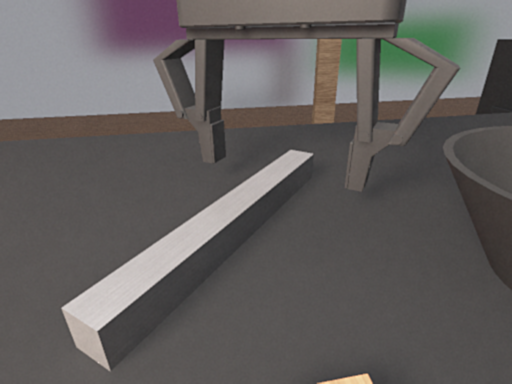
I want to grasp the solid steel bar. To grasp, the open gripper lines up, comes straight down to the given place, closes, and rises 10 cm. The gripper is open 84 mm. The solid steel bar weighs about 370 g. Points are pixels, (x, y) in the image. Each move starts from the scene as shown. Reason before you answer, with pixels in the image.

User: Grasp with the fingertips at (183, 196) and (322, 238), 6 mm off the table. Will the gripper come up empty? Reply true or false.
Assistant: Way in: clear.
The fingers overlap it by 11 mm from their tips.
Width at the pads: 16 mm
Once gripped, the pads press on it head-on.
Weight: about 370 g
Center of mass: (236, 216), 7 mm horizontally from the middle of where it's gripped
The pads can hold that.
Answer: false

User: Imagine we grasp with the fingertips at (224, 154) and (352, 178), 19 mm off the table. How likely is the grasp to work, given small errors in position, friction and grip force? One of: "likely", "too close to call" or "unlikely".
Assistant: Way in: clear.
Between the pads: nothing. They close 2 mm short of it.
Answer: unlikely

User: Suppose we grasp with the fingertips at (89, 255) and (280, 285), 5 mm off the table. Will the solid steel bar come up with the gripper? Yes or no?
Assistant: Way in: clear.
The fingers overlap it by 13 mm from their tips.
Width at the pads: 21 mm
Once gripped, the pads press on it head-on.
Weight: about 370 g
Center of mass: (236, 216), 40 mm horizontally from the middle of where it's gripped
The pads can hold that.
Answer: Yes

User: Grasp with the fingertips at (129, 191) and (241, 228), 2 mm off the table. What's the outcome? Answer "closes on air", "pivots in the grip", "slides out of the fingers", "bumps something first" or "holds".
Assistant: Way in: a finger hits the solid steel bar at (250, 196).
Answer: bumps something first

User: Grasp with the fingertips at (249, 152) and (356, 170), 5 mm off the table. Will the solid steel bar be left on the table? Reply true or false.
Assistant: Way in: clear.
Between the pads: nothing. They close 5 mm to the side of it.
Answer: true
